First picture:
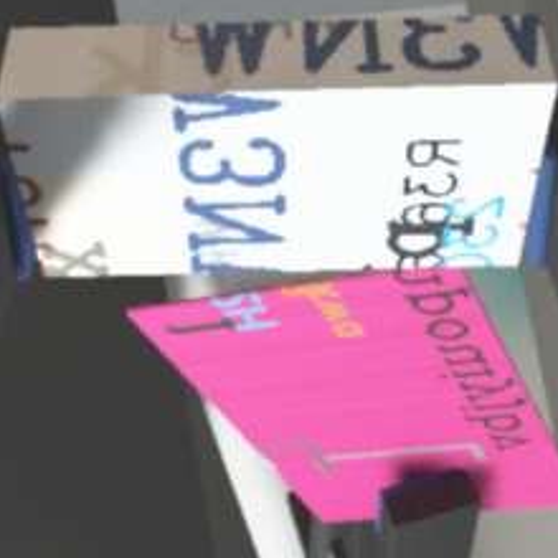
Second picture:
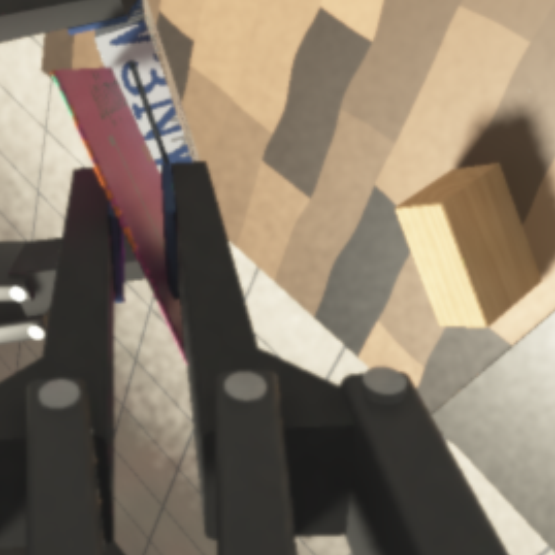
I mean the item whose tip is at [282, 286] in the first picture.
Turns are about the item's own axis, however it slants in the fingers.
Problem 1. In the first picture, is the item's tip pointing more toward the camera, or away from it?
toward
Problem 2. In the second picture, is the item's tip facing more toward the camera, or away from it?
away
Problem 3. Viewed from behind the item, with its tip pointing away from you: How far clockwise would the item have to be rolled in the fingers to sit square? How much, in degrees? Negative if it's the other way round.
22
